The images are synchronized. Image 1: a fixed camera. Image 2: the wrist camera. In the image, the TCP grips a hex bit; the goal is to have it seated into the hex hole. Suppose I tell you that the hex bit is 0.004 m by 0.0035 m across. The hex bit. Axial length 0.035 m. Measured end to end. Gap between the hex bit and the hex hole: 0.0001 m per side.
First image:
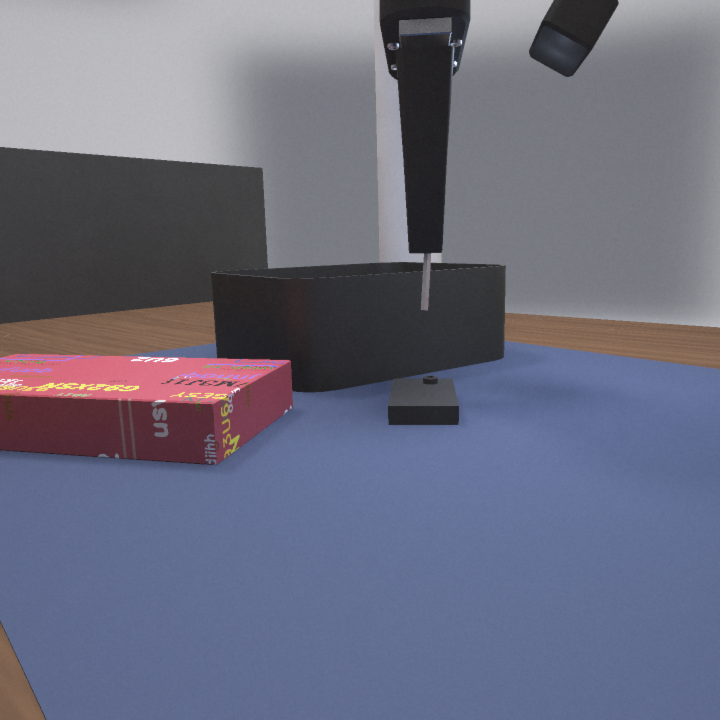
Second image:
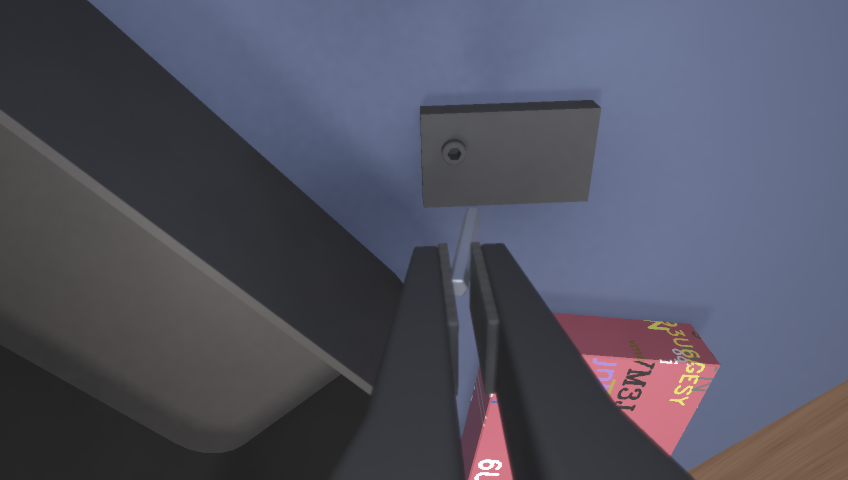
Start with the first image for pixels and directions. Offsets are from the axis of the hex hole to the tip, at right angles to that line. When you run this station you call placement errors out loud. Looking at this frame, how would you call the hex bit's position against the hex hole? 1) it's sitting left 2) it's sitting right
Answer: 1

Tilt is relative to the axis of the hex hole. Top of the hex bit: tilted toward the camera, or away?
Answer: Away

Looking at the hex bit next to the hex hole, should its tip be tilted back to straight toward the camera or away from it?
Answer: Its tip should be tilted back away from the camera.

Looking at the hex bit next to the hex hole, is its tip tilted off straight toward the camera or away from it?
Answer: Its tip is tilted off toward the camera.

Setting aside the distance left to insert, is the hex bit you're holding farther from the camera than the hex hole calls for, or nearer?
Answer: Nearer

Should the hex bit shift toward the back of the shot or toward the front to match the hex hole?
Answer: Toward the back

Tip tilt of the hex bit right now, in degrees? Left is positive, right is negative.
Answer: +4°
